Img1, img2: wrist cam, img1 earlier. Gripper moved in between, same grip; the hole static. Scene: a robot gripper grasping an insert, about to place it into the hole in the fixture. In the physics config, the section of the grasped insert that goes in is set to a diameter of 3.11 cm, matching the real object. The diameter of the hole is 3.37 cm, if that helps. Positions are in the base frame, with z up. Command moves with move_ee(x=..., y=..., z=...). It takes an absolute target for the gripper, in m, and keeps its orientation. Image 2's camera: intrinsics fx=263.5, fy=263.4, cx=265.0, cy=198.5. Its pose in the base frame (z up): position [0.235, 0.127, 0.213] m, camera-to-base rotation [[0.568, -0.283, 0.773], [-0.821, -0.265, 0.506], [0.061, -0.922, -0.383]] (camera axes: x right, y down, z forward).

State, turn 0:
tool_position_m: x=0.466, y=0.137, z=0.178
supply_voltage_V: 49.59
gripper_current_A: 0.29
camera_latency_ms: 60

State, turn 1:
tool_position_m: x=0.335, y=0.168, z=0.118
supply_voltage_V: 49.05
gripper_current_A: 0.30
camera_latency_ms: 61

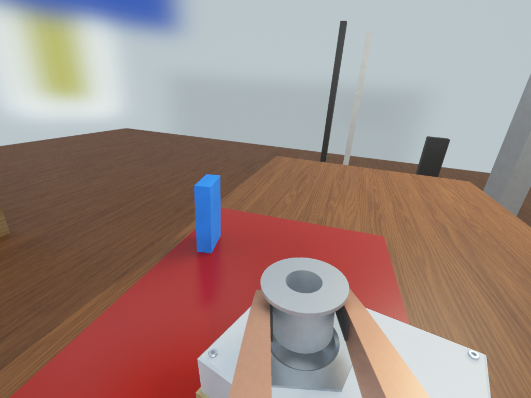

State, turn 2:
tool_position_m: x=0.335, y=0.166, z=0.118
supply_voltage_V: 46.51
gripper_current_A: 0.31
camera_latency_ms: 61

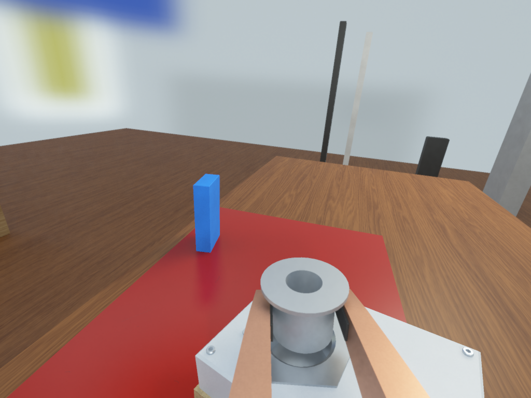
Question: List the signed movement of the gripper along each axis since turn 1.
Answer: x=0.000, y=-0.002, z=0.000
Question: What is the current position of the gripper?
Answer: x=0.335, y=0.166, z=0.118
